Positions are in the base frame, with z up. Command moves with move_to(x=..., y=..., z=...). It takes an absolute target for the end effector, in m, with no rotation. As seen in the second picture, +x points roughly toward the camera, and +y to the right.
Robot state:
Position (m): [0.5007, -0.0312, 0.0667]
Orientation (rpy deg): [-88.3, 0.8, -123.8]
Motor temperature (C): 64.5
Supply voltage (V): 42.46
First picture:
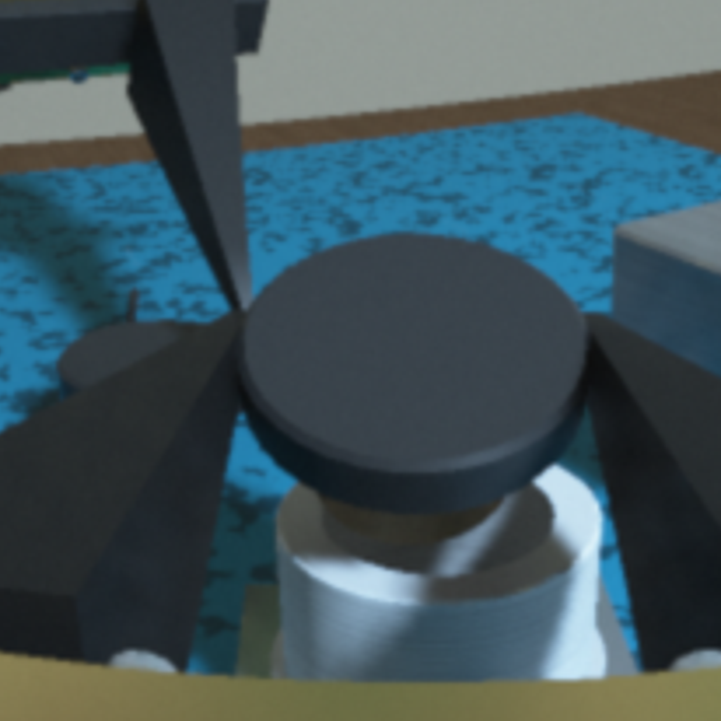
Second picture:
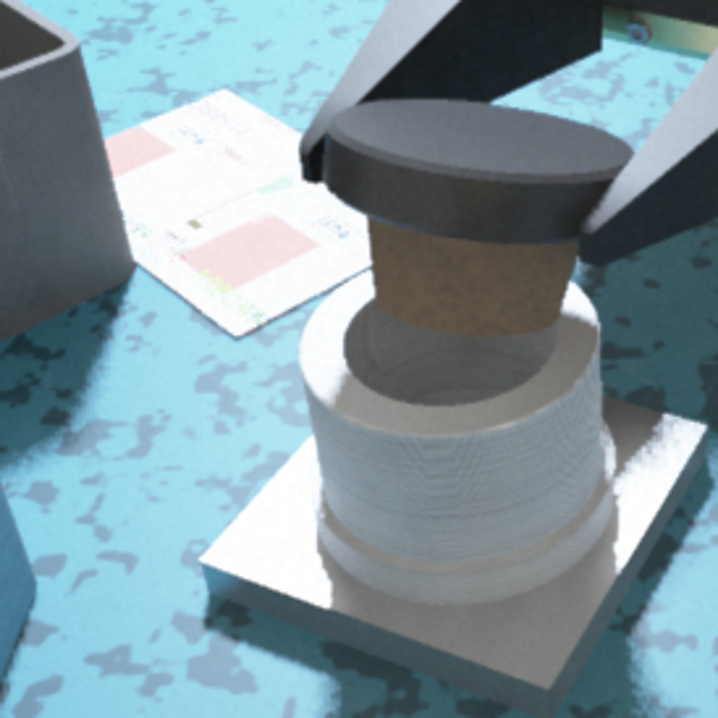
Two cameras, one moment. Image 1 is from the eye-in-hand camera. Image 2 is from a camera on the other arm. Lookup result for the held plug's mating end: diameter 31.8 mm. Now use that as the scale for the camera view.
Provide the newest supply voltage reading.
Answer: 42.46 V

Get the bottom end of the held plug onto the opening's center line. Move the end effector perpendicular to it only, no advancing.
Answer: move_to(x=0.4987, y=-0.0342, z=0.0667)
